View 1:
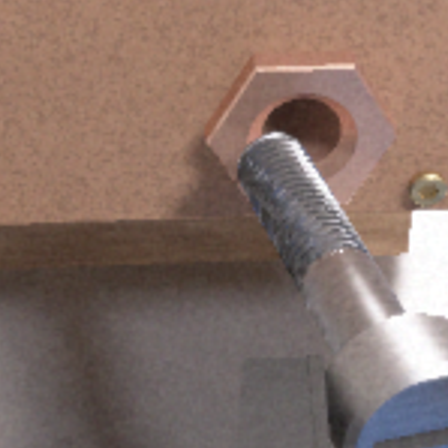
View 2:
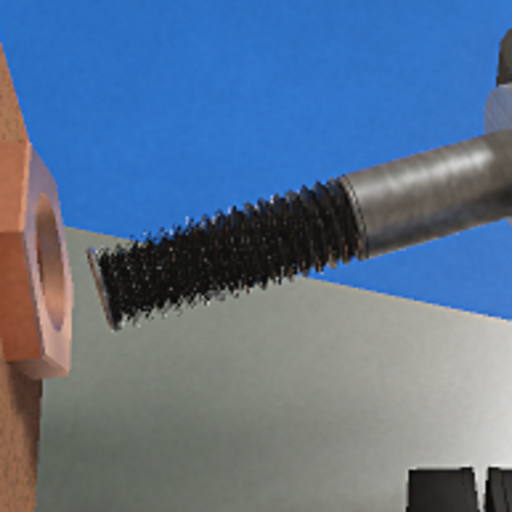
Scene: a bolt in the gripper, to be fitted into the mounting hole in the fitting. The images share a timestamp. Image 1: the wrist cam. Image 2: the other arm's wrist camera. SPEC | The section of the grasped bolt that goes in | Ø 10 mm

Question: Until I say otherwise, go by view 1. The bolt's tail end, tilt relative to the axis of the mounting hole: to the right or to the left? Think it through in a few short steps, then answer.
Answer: Leading end at (270, 163)
50 mm back along its center line: (406, 395)
If it were straight, that would be at (308, 423)
The difference has a component of 101.1 px to the right
At about 9.26 px/mm, that's 101.1 / 9.26 = 10.9 mm
Its tail end leans asin(10.9 / 50) = 13° that way, so its leading end points to the left
Answer: right

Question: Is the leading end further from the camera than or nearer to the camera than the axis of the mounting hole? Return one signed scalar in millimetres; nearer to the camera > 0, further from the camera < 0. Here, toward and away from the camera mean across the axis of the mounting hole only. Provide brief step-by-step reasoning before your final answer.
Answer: View 1: leading end at (270, 163), mounting hole at (302, 140)
View 2: leading end at (99, 291), mounting hole at (51, 262)
Let g be the gap along the axis, d the offset away from view 1's camera, and s the offset to the right in view 1
s ≈ -4.9 mm
In view 1 it looks 2.2 mm out along the axis: 0.56 g + 0.83 d + 0.02 s = 2.2
In view 2 it looks 4.6 mm out along the axis: 0.98 g + 0.14 d + 0.1 s = 4.6
Solving: g = 5.3 mm, d = -0.8 mm
Answer: 0.8

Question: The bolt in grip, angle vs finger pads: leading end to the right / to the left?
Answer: left

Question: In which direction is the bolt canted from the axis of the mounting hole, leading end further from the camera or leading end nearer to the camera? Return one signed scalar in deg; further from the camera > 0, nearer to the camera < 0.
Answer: 1

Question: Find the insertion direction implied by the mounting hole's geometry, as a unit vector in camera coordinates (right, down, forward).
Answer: [-0.06, -0.60, 0.80]

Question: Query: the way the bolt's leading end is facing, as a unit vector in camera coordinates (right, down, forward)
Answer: [-0.27, -0.54, 0.80]

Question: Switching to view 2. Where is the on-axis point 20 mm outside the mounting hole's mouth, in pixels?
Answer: (234, 245)

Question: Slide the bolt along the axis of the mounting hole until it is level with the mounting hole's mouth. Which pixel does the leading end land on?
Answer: (49, 295)

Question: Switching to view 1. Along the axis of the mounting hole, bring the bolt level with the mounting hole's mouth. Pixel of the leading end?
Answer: (267, 141)

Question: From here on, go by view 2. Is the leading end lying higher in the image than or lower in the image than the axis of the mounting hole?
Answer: lower

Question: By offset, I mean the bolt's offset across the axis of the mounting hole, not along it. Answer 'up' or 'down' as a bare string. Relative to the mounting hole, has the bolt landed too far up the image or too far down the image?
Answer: down

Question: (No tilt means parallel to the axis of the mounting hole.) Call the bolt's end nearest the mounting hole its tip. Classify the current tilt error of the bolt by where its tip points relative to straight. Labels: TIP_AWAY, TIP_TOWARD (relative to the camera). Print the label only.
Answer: TIP_TOWARD
